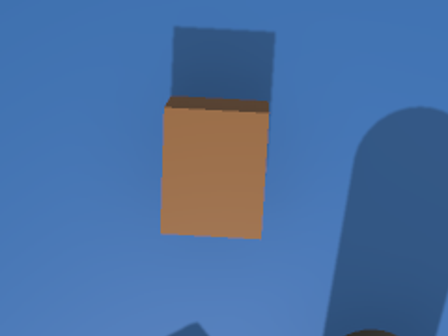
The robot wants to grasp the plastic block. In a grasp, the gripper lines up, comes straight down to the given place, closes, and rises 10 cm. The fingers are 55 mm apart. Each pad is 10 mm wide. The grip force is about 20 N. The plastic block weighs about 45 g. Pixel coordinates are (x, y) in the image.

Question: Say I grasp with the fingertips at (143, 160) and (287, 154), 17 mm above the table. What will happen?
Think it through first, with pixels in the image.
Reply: Way in: clear.
The fingers overlap it by 10 mm from their tips.
Width at the pads: 38 mm
Once gripped, the pads press on it about 5° from head-on.
Weight: about 45 g
Center of mass: (215, 166), 4 mm horizontally from the middle of where it's gripped
The pads can hold that.
Answer: It's held firmly, and lifts cleanly.
